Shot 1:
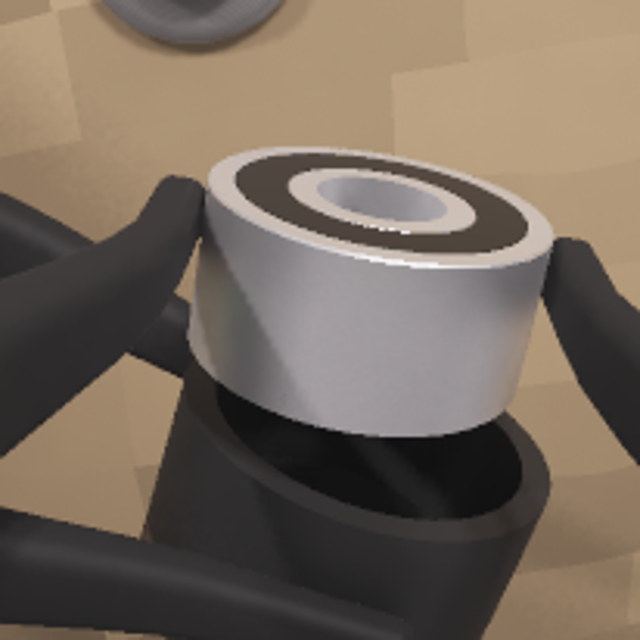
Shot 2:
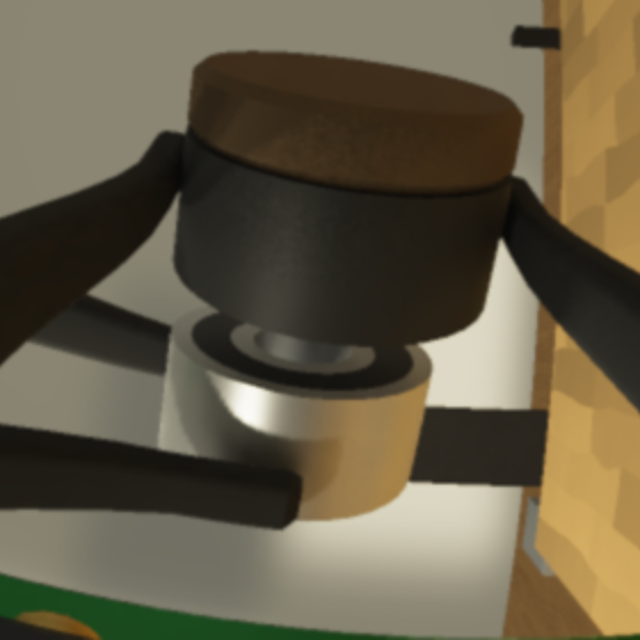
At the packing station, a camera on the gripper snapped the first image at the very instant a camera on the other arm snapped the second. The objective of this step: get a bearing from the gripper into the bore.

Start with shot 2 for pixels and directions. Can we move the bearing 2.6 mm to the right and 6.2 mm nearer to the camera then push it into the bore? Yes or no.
No. That move goes the wrong way. Tilt the bearing's tail end 7° further from the camera, pivoting on its leading end. Shift the bearing 2.6 mm to the right and 6.2 mm further from the camera. Then guide it straight in.
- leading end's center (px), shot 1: [354, 350]
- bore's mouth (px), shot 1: [371, 423]
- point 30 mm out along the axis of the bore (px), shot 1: [440, 227]
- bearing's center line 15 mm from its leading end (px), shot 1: [374, 245]
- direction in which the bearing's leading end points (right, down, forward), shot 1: [-0.14, 0.95, 0.28]
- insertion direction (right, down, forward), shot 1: [-0.26, 0.92, 0.27]
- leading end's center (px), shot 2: [303, 344]
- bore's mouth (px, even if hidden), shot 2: [330, 272]
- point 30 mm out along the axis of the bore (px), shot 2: [305, 418]
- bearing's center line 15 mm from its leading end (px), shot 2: [289, 423]
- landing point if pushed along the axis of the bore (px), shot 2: [312, 284]
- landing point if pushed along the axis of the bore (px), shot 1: [329, 422]

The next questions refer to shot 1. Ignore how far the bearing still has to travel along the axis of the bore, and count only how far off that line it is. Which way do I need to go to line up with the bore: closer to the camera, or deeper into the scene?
Deeper into the scene.

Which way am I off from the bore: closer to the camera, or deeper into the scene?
Closer to the camera.
